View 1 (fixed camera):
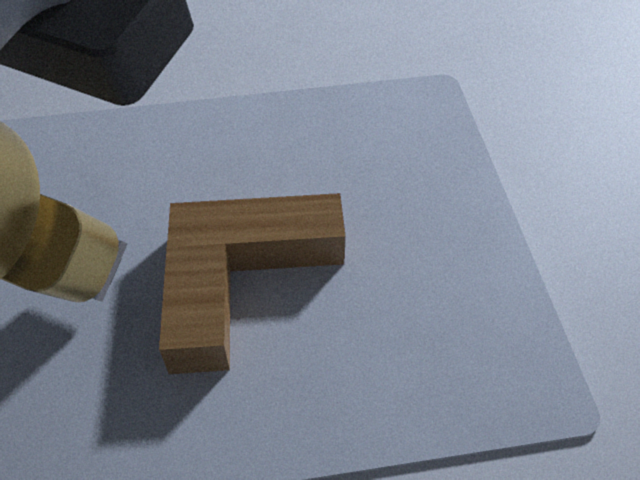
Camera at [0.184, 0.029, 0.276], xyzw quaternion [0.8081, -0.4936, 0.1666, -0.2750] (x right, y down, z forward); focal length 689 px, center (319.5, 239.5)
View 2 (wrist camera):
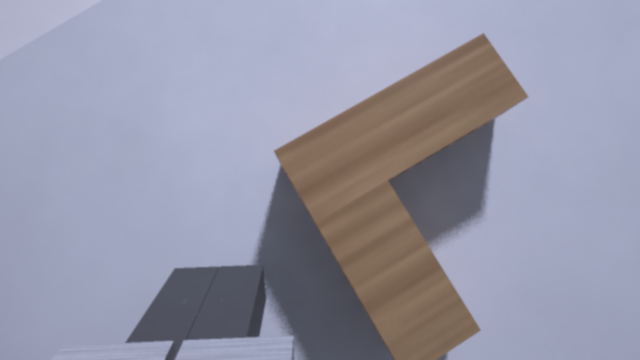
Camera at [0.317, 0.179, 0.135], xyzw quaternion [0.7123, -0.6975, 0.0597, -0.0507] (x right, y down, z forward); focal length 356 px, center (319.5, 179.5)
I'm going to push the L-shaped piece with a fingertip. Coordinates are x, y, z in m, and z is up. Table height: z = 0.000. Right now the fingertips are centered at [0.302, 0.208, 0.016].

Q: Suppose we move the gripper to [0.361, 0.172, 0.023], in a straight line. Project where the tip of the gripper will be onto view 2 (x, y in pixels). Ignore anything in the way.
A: [338, 100]

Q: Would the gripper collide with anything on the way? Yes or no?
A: Yes
